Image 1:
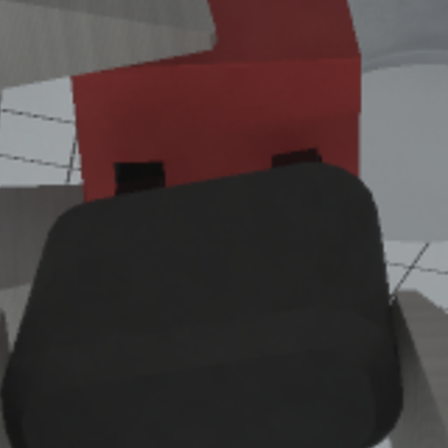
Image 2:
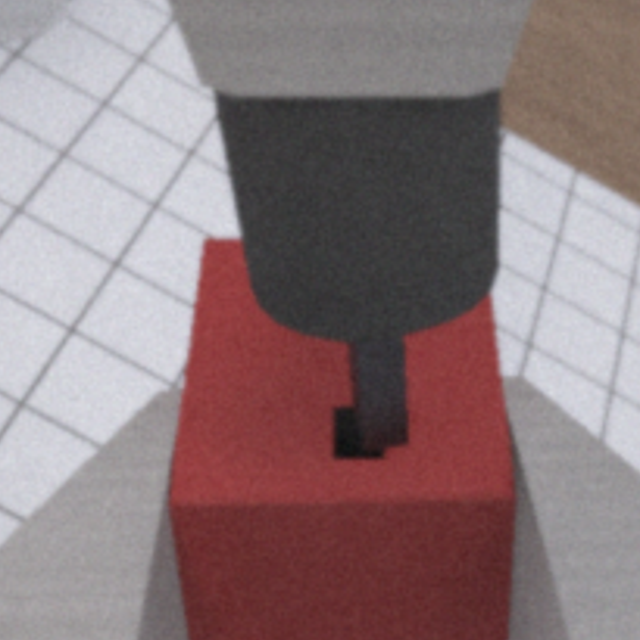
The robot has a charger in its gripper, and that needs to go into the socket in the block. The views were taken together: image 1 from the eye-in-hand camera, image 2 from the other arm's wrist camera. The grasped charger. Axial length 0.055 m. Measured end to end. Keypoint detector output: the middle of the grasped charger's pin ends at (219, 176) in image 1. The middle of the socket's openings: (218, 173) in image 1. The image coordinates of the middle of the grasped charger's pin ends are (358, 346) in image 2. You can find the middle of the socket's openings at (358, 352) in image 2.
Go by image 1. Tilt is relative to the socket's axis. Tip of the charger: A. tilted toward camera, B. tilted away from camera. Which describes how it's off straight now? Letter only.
B
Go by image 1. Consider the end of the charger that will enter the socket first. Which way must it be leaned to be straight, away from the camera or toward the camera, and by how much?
Toward the camera, 2°
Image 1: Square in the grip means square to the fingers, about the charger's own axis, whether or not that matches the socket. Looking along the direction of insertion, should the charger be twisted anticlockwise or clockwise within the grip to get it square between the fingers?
clockwise
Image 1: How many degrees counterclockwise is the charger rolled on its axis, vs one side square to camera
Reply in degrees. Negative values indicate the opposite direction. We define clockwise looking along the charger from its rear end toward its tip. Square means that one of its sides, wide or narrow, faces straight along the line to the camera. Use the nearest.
17
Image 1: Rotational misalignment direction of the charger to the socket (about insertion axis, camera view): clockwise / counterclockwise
counterclockwise
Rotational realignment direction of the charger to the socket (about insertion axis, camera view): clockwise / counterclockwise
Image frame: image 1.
clockwise
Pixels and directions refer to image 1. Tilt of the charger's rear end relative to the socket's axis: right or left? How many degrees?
Left, 3°
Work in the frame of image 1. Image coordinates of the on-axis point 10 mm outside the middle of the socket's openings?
(218, 210)
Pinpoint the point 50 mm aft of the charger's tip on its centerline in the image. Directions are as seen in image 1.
(200, 393)
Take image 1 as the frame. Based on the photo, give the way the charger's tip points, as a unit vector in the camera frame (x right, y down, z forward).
[0.04, -0.51, 0.86]
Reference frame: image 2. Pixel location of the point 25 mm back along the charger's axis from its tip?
(342, 126)
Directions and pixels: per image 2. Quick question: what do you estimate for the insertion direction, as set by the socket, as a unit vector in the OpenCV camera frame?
[0.03, 0.77, 0.63]
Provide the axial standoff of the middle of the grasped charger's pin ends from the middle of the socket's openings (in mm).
0.7 mm
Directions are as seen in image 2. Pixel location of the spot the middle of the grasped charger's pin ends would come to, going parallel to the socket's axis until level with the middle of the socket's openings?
(358, 351)
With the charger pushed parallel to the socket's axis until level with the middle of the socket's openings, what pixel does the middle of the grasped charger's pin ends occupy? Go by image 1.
(219, 173)
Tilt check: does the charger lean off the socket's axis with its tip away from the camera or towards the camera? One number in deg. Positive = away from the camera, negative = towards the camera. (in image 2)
2
